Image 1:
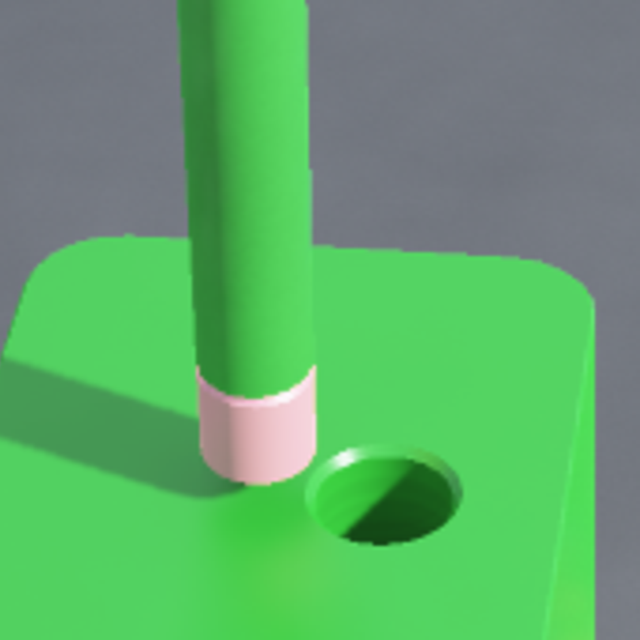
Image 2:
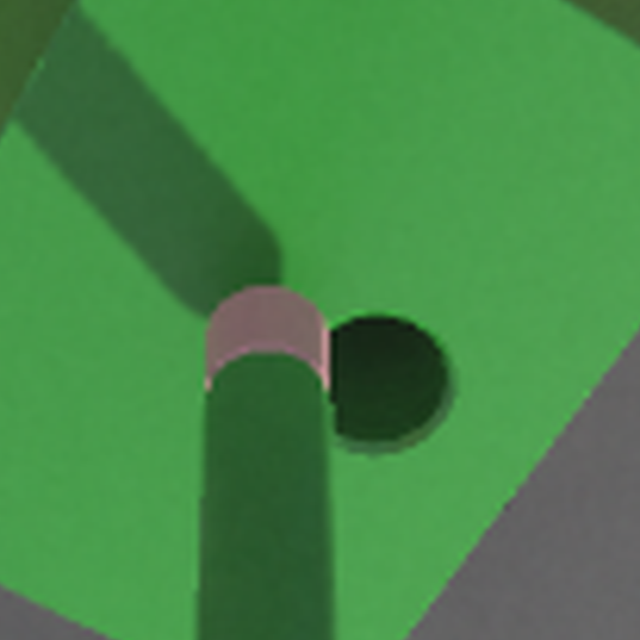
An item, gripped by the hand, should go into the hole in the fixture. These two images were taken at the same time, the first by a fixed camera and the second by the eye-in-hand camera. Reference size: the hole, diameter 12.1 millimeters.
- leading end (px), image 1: [258, 453]
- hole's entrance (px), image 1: [383, 493]
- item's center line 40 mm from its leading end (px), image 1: [244, 77]
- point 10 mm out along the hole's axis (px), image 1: [379, 403]
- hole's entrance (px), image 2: [375, 384]
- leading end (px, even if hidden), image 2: [267, 333]
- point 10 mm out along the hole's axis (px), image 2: [378, 444]
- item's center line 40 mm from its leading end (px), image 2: [267, 633]
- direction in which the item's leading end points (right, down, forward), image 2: [0.00, -0.64, 0.77]
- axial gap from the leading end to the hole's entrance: 3.1 mm
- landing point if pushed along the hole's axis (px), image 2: [267, 315]
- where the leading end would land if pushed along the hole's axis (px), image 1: [260, 480]
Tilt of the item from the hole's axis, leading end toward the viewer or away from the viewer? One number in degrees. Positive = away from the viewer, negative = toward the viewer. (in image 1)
3
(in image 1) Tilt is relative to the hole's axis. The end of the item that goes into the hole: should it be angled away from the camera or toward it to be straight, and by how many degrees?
Toward the camera, 3°
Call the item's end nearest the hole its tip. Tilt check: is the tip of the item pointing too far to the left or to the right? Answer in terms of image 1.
left
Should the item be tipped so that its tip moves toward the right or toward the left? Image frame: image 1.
Its tip should move toward the right.
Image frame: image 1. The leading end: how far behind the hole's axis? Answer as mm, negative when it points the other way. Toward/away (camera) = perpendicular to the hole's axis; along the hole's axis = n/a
2.8
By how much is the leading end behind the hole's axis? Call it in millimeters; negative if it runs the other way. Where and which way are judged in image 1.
2.8
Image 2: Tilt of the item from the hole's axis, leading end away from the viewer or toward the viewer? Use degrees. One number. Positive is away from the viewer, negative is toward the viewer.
-4
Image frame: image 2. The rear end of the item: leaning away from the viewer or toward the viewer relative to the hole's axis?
away
